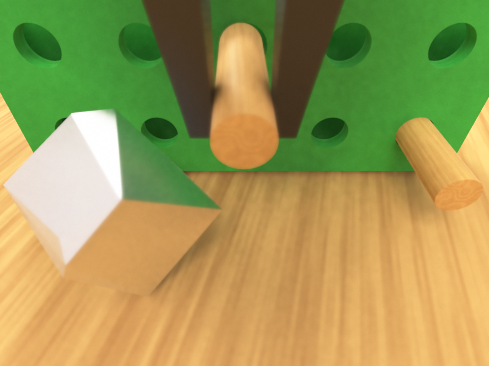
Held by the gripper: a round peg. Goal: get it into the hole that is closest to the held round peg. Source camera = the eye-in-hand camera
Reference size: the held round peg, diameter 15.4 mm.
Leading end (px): (240, 45)
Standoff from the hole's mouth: 0 mm
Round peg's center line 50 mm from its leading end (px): (243, 122)
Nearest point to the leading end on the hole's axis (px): (244, 46)
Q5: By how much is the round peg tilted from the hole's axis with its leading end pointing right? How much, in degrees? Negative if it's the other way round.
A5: -1
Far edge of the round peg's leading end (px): (240, 66)
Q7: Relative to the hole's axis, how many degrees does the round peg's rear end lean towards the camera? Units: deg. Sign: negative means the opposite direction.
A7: -1
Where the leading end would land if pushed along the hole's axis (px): (240, 45)
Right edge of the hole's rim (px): (267, 46)
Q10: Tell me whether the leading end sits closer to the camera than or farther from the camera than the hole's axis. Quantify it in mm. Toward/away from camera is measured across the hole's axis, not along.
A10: 0 mm
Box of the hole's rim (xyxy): [222, 22, 267, 68]
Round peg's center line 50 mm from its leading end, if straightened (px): (239, 119)
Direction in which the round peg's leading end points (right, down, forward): [-0.02, -0.69, 0.73]
